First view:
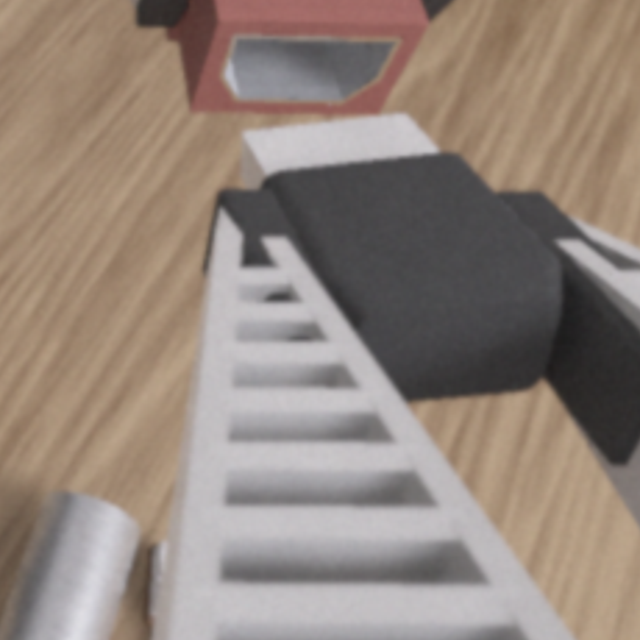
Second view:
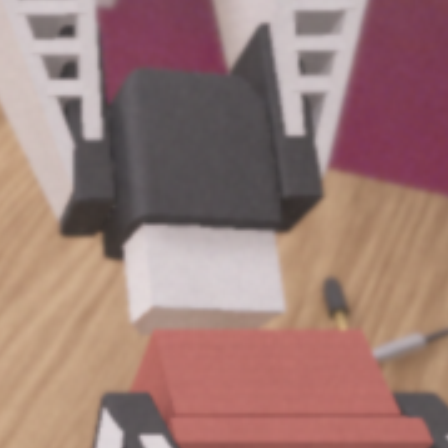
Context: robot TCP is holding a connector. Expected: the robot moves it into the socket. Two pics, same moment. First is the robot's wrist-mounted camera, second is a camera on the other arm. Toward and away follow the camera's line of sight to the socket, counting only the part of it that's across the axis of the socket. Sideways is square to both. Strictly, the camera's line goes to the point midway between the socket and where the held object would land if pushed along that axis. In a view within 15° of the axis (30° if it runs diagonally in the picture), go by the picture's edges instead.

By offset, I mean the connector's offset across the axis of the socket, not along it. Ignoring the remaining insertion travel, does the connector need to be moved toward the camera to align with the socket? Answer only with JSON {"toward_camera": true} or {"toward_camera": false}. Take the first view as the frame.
{"toward_camera": true}
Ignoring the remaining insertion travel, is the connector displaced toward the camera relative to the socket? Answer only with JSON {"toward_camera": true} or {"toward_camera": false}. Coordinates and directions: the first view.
{"toward_camera": false}
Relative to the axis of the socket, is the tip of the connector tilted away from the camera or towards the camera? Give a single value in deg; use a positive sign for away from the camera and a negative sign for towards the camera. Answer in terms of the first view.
19.3
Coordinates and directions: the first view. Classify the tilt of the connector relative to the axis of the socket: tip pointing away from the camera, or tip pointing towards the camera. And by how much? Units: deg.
Away, 19.3 deg
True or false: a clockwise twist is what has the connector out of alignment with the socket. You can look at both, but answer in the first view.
False
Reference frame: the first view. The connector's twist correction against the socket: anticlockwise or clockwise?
The twist correction is clockwise.
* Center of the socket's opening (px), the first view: [302, 70]
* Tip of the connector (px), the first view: [319, 159]
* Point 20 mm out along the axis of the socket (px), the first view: [329, 168]
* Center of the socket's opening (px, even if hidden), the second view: [234, 373]
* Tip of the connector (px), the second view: [199, 324]
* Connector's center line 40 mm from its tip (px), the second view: [176, 122]
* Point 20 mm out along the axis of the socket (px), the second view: [206, 285]
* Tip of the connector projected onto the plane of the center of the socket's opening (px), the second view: [219, 389]
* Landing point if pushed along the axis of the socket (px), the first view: [300, 88]
